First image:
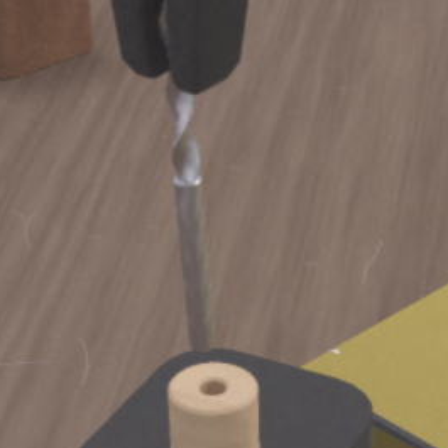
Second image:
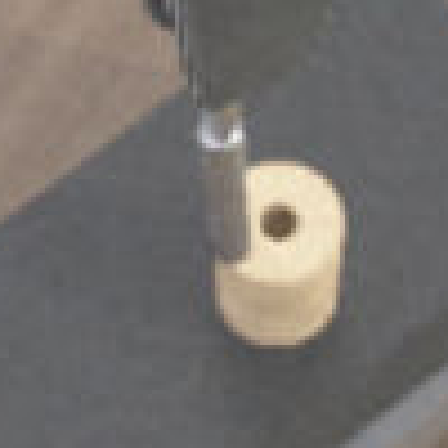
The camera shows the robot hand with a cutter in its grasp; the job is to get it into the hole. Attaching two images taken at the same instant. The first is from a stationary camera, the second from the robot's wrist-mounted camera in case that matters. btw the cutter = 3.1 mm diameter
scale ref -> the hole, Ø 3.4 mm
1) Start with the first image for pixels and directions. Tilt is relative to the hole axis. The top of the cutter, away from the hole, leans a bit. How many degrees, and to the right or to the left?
2.5° to the left
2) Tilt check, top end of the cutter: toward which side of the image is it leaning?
Left
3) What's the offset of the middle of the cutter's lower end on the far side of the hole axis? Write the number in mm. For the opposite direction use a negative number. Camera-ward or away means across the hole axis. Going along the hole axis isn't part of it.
-8
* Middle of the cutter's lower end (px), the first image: [202, 346]
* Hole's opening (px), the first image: [212, 386]
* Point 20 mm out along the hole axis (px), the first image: [207, 247]
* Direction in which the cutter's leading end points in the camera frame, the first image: [0.00, 0.84, 0.55]
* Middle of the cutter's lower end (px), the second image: [232, 249]
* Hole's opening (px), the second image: [278, 221]
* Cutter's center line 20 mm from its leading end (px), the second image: [221, 140]
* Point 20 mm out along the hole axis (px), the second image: [281, 126]
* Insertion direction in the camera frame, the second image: [0.01, 0.27, 0.96]
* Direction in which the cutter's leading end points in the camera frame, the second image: [0.04, 0.31, 0.95]
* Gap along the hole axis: 11 mm
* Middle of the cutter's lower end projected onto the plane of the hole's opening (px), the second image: [233, 295]
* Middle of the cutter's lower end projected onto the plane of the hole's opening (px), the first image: [205, 422]
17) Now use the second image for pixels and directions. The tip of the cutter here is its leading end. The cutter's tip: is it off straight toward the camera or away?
Toward, by 2.3°.
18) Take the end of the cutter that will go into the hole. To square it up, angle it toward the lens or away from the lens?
Away from the lens
